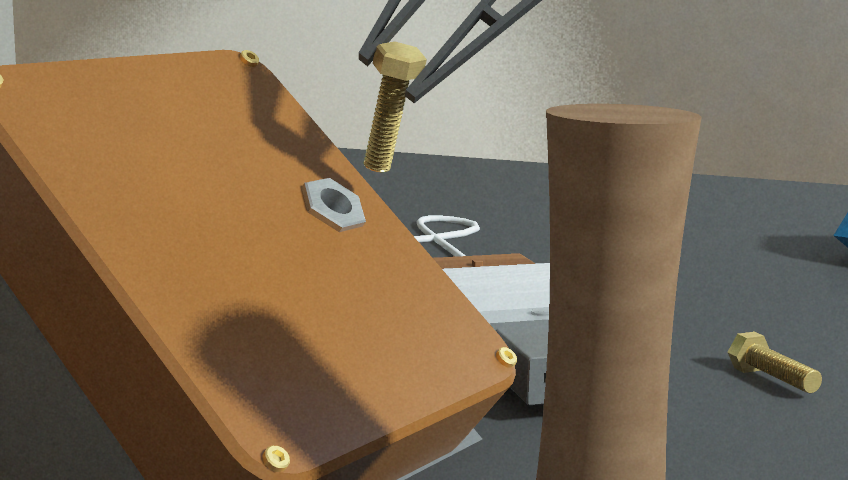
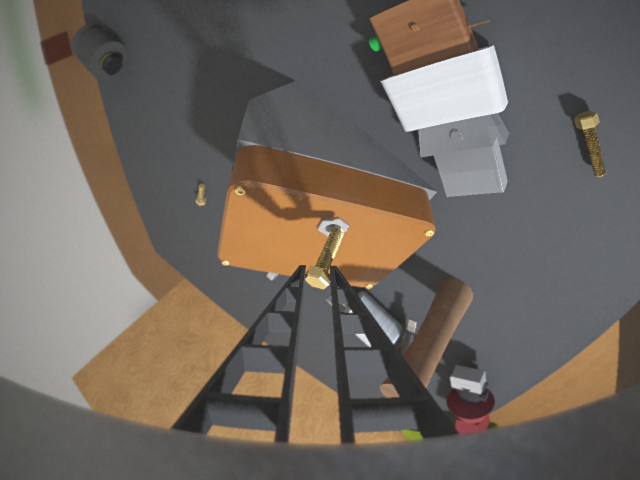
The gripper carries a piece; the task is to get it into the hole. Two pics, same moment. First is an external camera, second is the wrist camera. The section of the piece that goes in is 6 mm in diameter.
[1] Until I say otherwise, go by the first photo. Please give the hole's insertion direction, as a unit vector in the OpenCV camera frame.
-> [-0.50, 0.68, 0.54]

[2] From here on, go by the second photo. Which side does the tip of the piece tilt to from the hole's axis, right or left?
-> Right

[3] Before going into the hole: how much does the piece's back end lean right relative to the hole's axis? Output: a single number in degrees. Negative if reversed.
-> -20

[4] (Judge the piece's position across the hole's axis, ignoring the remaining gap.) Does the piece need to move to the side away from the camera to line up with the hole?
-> Yes

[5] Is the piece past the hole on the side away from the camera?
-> No

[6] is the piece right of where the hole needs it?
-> yes

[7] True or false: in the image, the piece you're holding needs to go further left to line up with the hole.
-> True

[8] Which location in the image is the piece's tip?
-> (338, 231)

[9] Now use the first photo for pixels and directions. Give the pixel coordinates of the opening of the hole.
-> (336, 200)

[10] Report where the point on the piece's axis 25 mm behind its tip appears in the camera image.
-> (400, 57)

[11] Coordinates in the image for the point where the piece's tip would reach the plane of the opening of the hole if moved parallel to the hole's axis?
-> (360, 190)

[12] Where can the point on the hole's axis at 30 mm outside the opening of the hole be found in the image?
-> (406, 95)

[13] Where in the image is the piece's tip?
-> (376, 166)

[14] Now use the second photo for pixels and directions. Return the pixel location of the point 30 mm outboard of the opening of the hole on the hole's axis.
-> (333, 287)

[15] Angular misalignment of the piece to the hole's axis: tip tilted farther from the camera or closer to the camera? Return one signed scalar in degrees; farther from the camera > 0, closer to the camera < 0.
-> 3

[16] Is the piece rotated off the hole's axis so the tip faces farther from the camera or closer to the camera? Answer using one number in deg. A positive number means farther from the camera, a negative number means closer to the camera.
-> 3

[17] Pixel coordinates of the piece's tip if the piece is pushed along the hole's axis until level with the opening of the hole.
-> (337, 217)

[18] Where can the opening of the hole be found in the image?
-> (333, 228)

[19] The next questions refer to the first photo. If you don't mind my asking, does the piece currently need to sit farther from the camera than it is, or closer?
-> closer

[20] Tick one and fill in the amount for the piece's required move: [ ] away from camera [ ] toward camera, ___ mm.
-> Toward camera, 8.7 mm
